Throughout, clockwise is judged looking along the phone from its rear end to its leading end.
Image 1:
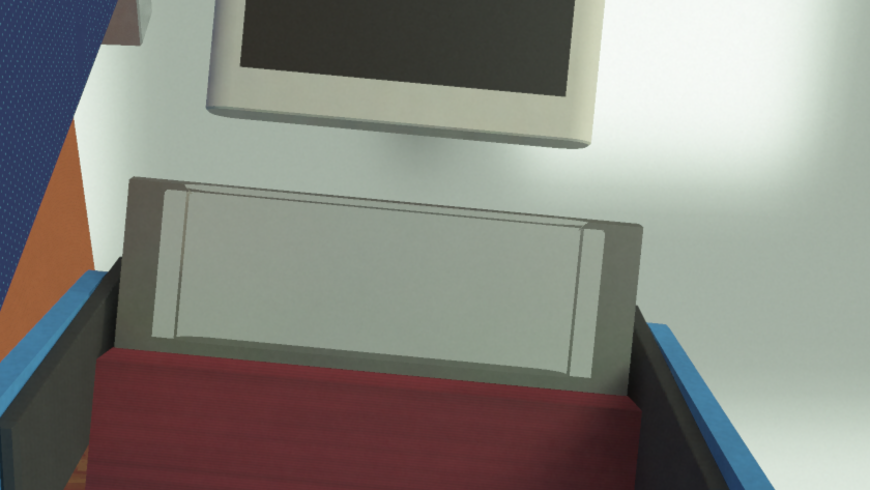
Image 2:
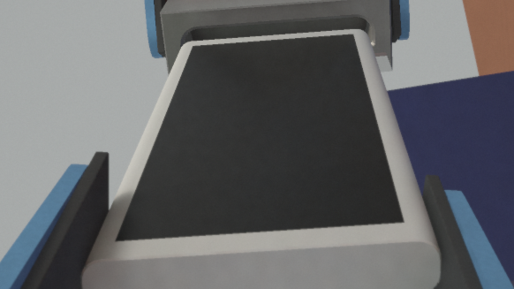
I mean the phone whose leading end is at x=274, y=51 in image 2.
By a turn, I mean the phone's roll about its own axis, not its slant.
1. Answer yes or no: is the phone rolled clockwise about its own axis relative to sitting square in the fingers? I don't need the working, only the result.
no
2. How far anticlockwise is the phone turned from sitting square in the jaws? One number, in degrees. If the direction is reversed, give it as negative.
+9
